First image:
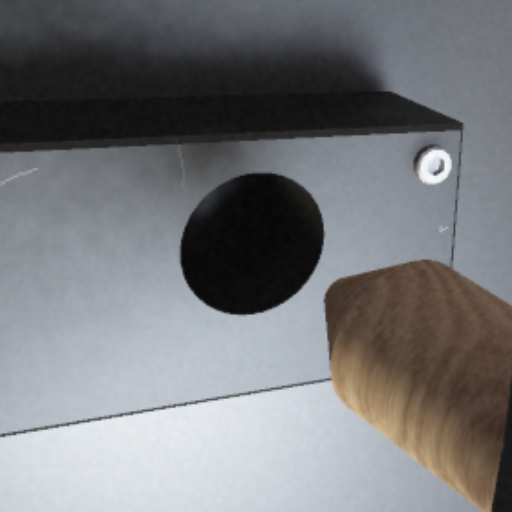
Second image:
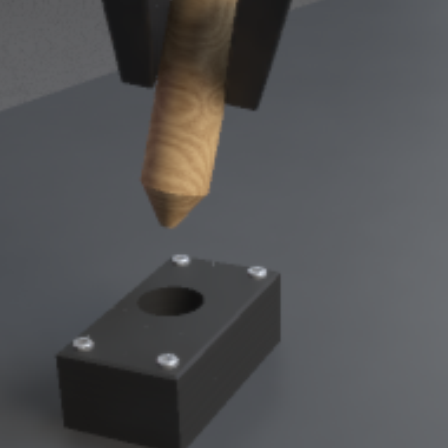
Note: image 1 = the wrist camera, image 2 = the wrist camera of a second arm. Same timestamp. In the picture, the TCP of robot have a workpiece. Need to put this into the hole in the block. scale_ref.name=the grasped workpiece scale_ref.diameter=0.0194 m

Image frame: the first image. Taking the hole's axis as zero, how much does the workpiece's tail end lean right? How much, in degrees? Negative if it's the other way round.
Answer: 11

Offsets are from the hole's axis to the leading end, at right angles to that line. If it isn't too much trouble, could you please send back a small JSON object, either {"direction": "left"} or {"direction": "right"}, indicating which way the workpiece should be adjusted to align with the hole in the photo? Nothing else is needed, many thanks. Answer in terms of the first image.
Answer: {"direction": "left"}

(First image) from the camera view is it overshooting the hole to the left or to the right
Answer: to the right

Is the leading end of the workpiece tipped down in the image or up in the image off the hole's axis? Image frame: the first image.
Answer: up

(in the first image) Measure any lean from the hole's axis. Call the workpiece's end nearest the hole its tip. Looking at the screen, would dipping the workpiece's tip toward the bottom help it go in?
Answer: Yes
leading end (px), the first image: (339, 294)
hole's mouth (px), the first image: (254, 244)
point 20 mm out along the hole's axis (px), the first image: (316, 292)
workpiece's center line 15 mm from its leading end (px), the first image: (419, 350)
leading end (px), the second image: (167, 225)
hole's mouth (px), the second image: (170, 301)
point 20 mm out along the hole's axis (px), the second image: (167, 237)
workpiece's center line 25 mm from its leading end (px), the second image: (183, 138)
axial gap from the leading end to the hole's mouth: 23.0 mm
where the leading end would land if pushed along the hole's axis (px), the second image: (171, 298)
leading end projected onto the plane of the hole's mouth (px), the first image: (266, 239)

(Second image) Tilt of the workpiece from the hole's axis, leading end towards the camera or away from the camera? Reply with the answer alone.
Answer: towards

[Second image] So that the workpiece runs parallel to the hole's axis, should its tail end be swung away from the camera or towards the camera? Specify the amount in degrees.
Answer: 7° towards
